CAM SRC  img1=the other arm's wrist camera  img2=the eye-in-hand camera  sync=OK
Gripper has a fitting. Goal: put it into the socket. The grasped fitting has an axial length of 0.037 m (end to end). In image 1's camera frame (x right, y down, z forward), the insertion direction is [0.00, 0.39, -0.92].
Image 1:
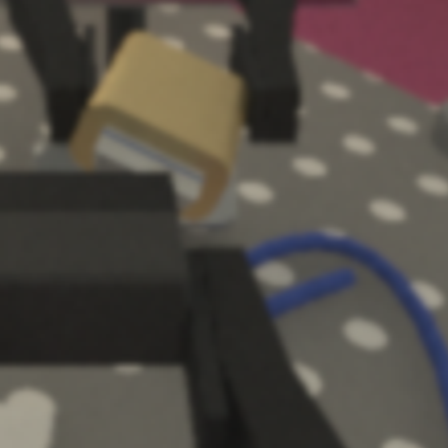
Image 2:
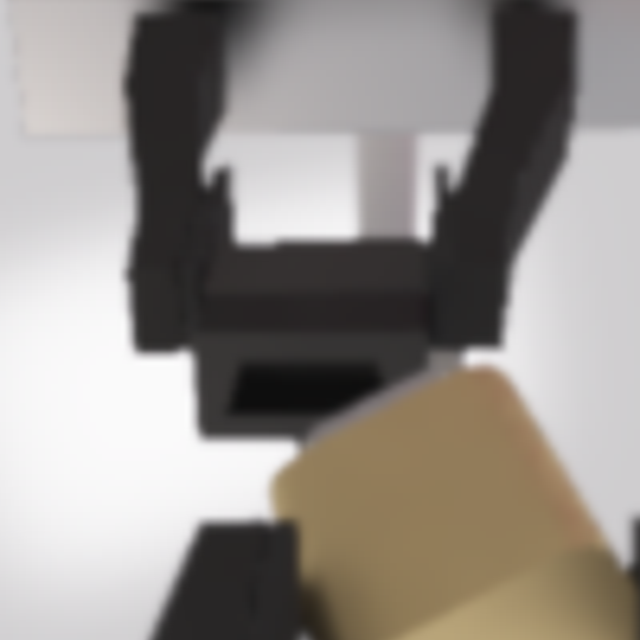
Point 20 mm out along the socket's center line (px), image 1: (81, 143)
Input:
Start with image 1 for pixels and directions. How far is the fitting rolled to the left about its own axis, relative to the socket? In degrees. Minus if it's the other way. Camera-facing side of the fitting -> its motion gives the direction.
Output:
-23
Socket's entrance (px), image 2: (309, 388)
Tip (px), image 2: (384, 419)
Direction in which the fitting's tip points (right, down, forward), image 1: [-0.25, 0.38, -0.89]
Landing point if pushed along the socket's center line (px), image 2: (389, 354)
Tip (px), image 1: (137, 189)
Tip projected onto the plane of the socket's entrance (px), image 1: (142, 237)
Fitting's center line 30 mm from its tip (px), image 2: (466, 607)
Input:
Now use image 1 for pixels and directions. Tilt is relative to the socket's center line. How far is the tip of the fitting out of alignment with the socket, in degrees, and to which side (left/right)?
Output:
15 degrees, left
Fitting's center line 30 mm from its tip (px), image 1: (173, 102)
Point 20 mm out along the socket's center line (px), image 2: (292, 496)
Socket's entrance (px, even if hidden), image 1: (81, 213)
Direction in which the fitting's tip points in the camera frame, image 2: [-0.28, -0.38, 0.88]
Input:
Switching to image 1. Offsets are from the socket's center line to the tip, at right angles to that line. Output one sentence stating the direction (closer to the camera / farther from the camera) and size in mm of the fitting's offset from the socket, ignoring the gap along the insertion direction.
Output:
The fitting is 4 mm farther from the camera.
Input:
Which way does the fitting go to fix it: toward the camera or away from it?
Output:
Toward the camera, 4 mm.
